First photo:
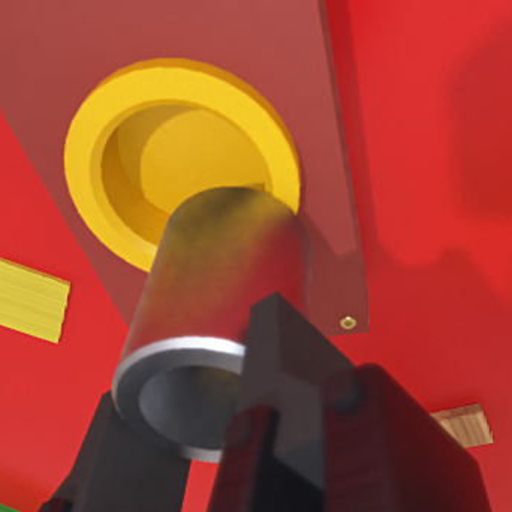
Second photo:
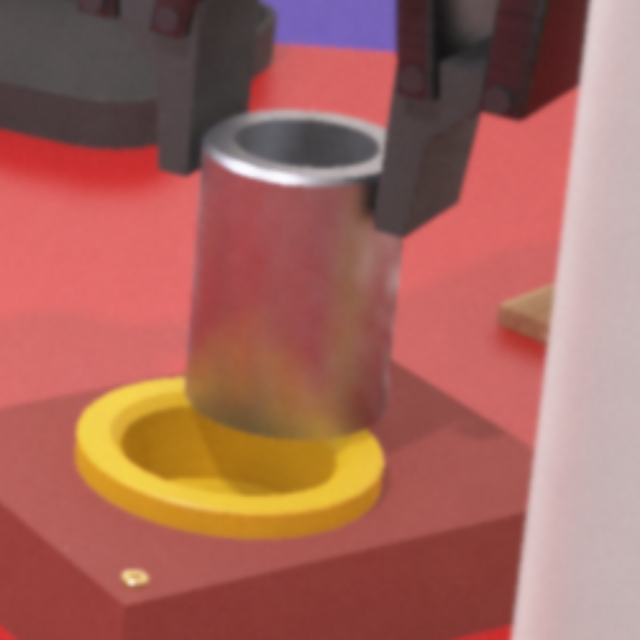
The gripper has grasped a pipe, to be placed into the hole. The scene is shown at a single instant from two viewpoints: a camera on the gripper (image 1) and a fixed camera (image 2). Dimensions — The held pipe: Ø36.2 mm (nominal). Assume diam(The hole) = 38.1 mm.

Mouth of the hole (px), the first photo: (181, 192)
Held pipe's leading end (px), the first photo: (236, 253)
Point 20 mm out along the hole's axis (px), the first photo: (163, 246)
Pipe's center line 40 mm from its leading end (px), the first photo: (213, 376)
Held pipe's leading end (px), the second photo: (284, 396)
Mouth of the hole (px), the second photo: (229, 441)
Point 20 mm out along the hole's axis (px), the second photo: (241, 337)
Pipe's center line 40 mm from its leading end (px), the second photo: (303, 189)
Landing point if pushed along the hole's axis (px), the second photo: (283, 405)
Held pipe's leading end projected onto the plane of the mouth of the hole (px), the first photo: (237, 248)
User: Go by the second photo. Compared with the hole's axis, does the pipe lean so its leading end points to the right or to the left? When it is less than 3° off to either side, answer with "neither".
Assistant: neither
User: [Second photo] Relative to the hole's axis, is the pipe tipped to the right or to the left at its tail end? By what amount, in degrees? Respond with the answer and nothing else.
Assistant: Left, 1°
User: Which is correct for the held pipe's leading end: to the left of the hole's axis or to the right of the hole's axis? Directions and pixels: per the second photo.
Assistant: Right
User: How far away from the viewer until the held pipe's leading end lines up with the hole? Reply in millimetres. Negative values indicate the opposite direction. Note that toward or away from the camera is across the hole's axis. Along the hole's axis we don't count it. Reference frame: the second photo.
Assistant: -17
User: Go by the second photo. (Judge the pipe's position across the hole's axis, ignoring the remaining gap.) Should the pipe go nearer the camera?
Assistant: Yes
